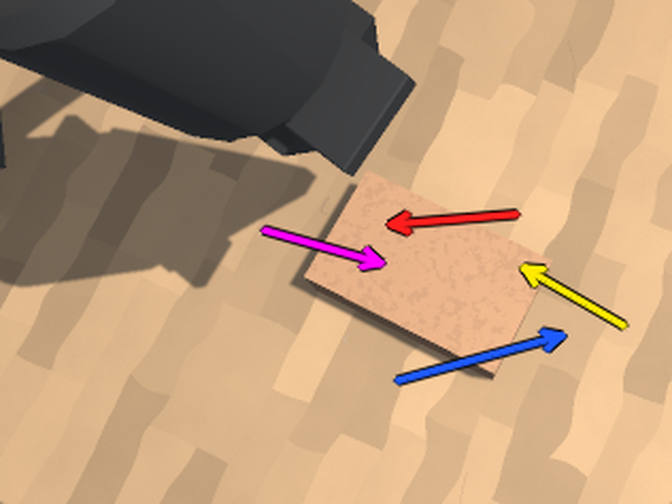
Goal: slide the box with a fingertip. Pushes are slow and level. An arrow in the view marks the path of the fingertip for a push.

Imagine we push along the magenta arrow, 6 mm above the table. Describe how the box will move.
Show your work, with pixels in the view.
The push goes from (264, 230) to (380, 263).
In the view, it goes mostly right.
The center of mass is at (430, 275).
The push's line passes through the center of mass.
Pushing right, through the center of mass, slides it with almost no turn.
Answer: It slides along with almost no turn.
